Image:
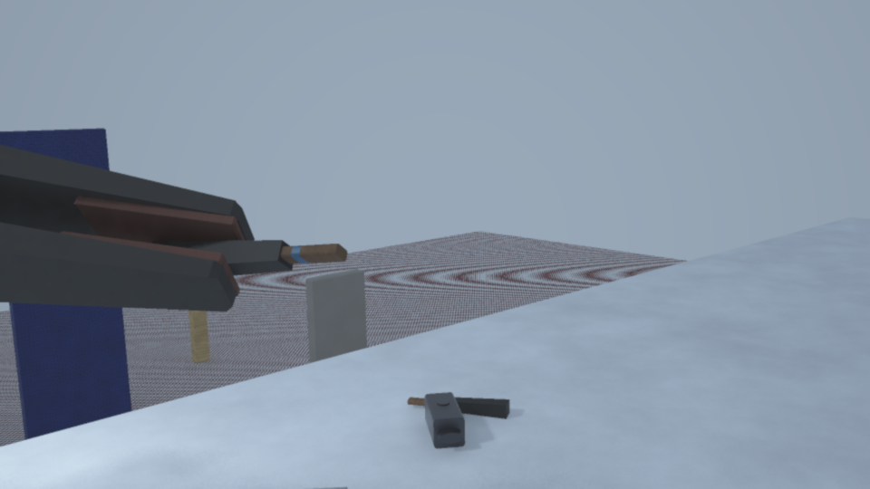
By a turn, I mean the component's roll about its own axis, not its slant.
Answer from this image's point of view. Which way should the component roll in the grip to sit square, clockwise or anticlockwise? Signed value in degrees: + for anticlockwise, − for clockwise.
-7
